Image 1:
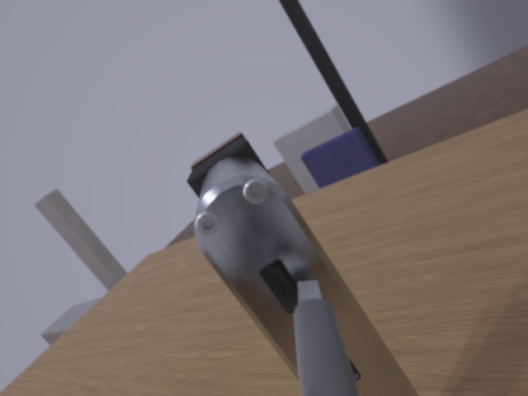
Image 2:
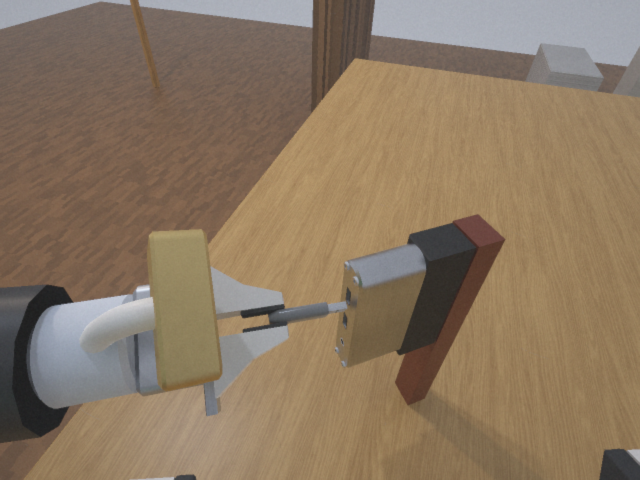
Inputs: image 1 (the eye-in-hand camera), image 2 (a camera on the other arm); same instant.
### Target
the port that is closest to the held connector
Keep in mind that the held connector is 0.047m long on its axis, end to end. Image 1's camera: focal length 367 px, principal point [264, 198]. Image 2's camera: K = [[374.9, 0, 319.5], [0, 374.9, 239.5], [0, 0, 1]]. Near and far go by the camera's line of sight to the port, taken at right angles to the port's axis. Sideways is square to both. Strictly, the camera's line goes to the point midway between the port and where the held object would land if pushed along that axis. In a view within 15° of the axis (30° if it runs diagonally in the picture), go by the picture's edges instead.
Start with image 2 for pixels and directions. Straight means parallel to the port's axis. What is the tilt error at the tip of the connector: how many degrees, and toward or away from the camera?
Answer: 5° toward the camera

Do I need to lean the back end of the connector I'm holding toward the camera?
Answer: Yes.

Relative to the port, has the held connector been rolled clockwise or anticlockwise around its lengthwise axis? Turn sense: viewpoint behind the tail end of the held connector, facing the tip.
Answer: Clockwise

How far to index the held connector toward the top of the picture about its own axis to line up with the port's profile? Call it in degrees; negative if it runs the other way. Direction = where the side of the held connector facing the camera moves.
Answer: 28

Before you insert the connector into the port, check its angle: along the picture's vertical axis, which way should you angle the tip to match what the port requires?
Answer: Up

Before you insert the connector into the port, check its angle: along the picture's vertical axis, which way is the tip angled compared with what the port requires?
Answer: Down

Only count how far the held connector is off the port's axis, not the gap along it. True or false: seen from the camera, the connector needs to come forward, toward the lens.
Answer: True

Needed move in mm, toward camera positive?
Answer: 3.0 mm
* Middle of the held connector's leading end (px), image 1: [308, 304]
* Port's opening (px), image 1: [284, 286]
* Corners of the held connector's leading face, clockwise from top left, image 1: [297, 281], [317, 279], [319, 326], [300, 327]
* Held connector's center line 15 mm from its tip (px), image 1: [317, 349]
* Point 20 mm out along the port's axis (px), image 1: [303, 336]
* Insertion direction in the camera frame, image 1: [-0.12, -0.21, 0.97]
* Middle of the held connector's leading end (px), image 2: [344, 306]
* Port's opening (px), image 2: [348, 296]
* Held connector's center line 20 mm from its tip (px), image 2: [313, 311]
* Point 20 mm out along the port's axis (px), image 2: [318, 305]
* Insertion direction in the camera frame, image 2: [0.93, -0.23, 0.29]
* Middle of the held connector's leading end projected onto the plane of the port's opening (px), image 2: [349, 304]
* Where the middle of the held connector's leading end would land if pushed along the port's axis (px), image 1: [305, 297]

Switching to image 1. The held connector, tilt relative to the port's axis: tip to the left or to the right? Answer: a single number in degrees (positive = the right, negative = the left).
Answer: 9

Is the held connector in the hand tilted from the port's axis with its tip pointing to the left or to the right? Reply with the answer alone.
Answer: Right
